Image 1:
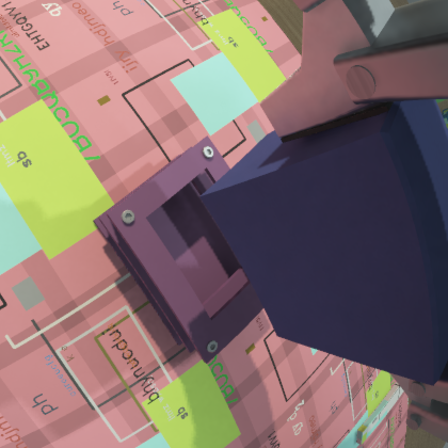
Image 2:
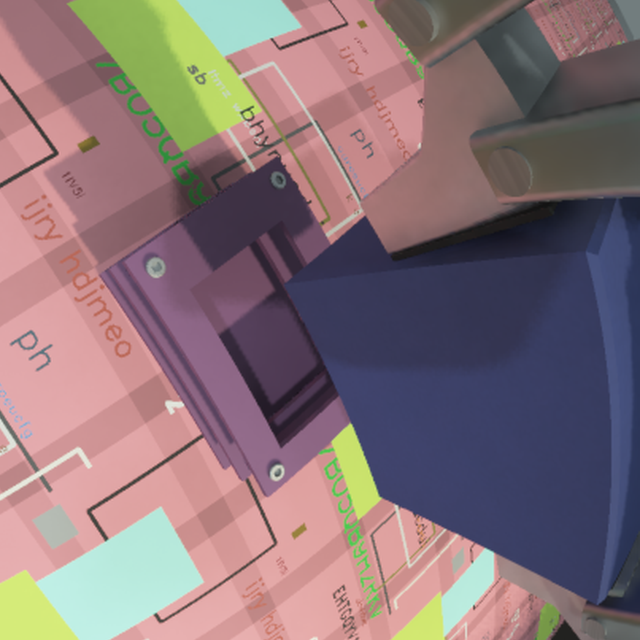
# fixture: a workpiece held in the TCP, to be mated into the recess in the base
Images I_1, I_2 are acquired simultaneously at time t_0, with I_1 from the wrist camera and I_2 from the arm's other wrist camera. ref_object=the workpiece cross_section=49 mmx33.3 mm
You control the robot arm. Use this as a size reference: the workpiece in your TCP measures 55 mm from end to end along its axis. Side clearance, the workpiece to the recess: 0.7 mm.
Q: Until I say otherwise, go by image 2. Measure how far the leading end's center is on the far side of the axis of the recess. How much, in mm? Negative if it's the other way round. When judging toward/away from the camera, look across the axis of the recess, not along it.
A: 0.0
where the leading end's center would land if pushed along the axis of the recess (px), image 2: x=286, y=341
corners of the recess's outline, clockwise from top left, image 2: x=189, y=289, x=281, y=220, x=361, y=373, x=280, y=448
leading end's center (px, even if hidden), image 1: x=277, y=234
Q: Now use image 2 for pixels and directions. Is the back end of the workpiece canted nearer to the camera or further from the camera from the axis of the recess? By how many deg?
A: 0.0°
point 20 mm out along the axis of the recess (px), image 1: x=240, y=242
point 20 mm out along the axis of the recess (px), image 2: x=331, y=336
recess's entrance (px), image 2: x=286, y=334
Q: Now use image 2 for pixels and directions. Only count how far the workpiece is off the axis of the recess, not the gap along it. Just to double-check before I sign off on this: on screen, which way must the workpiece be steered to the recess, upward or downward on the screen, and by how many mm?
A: Upward, 1.7 mm
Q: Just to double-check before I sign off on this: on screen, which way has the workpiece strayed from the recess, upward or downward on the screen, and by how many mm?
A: Downward, 1.7 mm
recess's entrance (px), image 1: x=212, y=243
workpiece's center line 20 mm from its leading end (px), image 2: x=466, y=355
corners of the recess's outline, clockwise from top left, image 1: x=145, y=217, x=206, y=167, x=265, y=266, x=211, y=320
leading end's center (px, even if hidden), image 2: x=389, y=348
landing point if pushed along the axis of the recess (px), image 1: x=212, y=239
